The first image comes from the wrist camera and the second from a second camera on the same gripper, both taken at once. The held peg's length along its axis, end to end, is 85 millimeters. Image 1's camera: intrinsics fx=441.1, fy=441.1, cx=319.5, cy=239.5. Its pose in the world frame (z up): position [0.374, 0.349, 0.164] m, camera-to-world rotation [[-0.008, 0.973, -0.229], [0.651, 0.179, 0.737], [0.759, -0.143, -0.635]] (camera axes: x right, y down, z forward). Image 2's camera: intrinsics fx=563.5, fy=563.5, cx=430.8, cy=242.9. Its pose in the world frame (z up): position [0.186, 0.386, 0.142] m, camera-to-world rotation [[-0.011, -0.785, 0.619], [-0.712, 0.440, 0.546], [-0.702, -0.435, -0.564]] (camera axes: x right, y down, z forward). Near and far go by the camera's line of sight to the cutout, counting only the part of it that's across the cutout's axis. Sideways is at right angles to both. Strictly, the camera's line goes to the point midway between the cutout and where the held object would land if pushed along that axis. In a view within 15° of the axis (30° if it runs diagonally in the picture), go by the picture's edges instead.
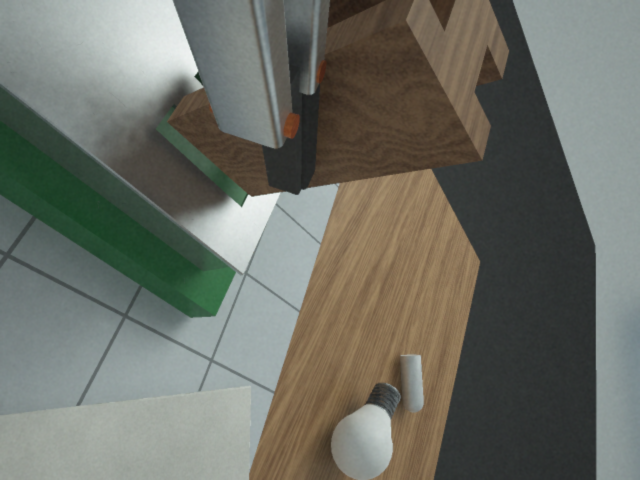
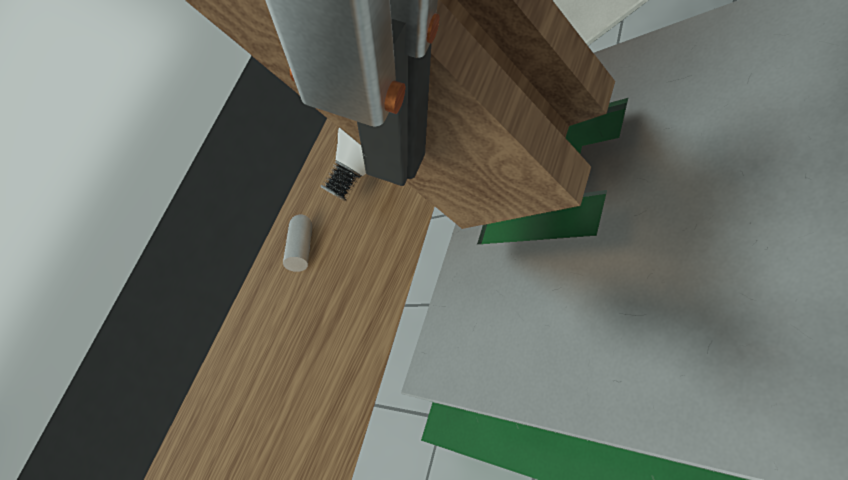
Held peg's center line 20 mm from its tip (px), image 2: (487, 109)
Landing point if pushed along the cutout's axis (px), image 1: (221, 127)

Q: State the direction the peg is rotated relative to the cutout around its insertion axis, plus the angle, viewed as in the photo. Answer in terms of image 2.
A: counterclockwise, 3°

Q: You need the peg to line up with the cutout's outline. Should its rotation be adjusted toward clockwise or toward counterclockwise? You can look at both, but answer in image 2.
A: It should be adjusted toward clockwise.

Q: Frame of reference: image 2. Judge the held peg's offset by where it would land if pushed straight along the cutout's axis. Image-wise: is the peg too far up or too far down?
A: Too far up

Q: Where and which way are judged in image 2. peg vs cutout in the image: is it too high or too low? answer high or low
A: high
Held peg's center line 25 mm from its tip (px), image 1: (285, 103)

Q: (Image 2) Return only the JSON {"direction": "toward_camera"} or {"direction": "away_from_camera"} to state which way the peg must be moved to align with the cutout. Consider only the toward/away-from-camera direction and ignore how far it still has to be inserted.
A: {"direction": "away_from_camera"}
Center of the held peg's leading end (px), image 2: (535, 158)
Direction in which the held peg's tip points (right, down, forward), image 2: [0.68, 0.53, 0.50]
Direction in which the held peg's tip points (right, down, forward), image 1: [-0.74, 0.04, 0.67]
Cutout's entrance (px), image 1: (225, 132)
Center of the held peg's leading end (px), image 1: (236, 120)
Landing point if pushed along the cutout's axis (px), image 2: (554, 174)
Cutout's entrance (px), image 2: (548, 175)

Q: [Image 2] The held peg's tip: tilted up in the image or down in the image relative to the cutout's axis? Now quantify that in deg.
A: 4° down

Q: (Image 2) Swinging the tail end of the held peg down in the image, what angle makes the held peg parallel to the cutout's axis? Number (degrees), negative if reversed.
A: 4
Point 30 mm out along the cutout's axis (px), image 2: (477, 114)
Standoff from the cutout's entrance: 9 mm

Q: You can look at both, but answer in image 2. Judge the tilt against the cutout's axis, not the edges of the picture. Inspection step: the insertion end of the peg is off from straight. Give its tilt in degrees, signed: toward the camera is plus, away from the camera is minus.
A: 5°

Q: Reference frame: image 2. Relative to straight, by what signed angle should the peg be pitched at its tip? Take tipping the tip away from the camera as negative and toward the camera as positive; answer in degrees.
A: -5°

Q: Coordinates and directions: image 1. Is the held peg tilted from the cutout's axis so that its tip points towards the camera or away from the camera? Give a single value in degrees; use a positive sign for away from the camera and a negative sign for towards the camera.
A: 5

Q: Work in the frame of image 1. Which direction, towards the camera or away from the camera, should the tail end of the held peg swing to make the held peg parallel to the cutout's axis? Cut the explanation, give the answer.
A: Away
